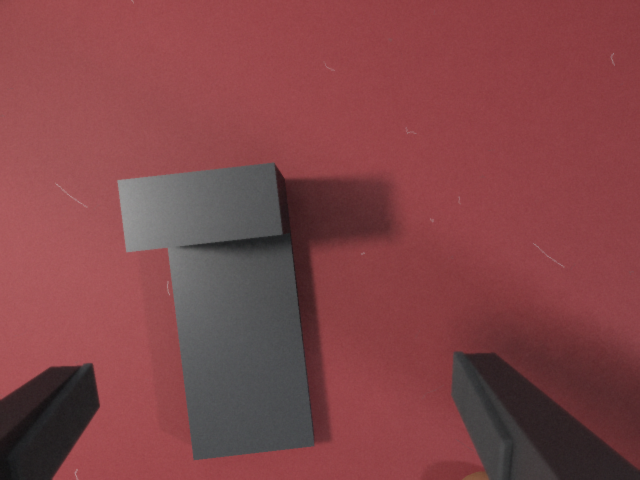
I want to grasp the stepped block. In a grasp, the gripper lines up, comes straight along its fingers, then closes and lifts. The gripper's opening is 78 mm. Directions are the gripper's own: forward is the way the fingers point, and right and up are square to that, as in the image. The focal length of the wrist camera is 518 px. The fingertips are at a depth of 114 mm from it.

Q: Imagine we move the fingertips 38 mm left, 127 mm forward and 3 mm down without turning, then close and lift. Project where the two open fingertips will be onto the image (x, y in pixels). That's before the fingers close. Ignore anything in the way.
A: (124, 238) and (295, 233)

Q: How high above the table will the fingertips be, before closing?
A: 27 mm

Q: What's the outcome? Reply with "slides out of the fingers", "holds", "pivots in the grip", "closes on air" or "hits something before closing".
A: holds
